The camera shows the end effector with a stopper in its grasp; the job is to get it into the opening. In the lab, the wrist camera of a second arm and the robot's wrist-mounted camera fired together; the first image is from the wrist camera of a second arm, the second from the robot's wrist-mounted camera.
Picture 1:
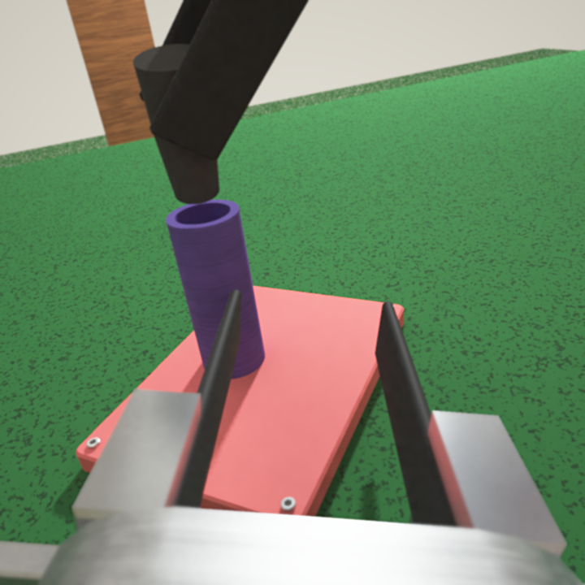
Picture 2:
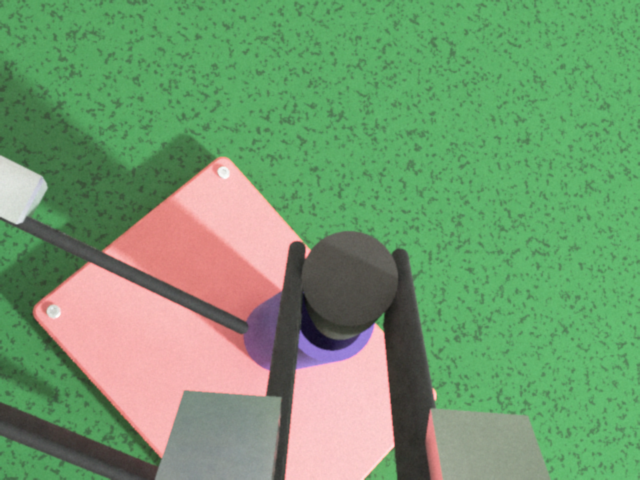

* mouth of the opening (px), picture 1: (202, 213)
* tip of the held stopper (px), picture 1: (197, 191)
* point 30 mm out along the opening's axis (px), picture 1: (183, 124)
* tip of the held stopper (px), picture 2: (340, 310)
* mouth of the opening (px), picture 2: (331, 314)
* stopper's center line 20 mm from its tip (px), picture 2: (344, 297)
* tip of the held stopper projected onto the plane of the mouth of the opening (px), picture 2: (331, 314)
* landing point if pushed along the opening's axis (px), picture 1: (202, 213)
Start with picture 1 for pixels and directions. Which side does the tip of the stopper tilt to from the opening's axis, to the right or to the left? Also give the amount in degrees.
0.4° left
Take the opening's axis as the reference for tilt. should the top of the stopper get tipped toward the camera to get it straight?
no
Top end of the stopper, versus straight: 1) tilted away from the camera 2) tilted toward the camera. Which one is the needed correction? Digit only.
1
